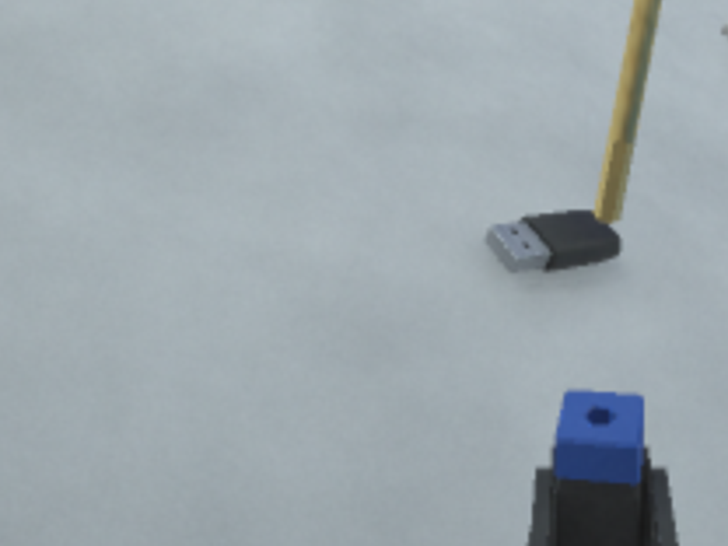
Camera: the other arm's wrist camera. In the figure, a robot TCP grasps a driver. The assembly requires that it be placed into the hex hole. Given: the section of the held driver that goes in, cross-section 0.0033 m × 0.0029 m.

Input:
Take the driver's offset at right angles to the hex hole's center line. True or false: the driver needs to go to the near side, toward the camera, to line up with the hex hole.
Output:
False
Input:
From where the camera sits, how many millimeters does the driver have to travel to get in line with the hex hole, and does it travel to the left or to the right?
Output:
1 mm, to the left
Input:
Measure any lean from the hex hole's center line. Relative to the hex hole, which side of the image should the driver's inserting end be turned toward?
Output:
Right
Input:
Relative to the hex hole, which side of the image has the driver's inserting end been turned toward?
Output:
Left
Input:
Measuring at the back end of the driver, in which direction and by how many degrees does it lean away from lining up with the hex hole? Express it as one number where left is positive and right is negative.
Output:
-11.0°
